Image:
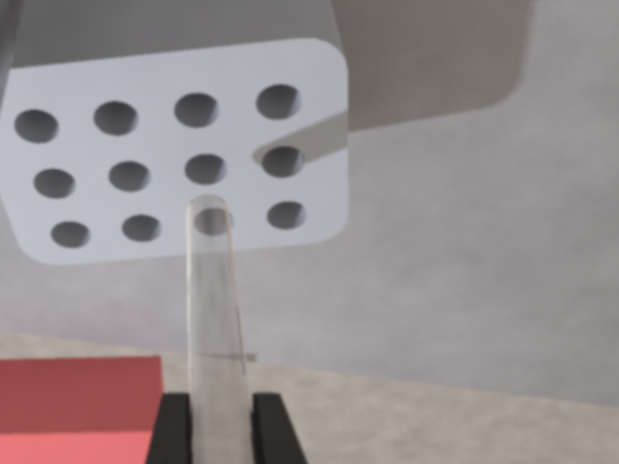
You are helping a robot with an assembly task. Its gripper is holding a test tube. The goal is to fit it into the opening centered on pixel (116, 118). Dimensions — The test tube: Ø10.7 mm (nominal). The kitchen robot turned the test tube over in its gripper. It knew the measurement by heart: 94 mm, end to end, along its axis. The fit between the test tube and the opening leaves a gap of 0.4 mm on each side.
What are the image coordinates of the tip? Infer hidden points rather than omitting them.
x=207, y=211
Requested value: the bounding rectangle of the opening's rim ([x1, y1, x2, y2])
[93, 101, 139, 135]
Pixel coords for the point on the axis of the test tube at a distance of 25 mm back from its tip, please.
x=210, y=262
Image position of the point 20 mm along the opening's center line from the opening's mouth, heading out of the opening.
x=111, y=173
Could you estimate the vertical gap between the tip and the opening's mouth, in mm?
13.5
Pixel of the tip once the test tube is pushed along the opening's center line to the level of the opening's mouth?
x=206, y=174
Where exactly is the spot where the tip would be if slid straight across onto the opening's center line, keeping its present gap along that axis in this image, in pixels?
x=112, y=154
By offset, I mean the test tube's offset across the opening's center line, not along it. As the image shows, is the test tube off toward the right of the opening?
Yes
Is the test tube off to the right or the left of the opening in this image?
The right
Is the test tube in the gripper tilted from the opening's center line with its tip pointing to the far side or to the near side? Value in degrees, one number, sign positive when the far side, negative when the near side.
19
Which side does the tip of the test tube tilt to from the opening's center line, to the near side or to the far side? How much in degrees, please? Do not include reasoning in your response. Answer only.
19 degrees to the far side
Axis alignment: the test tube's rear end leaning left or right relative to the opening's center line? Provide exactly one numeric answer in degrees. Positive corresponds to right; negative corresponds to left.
-1
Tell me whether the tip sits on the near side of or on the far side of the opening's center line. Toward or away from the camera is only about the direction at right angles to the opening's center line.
Far side
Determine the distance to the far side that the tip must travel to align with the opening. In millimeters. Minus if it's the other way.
-18.8
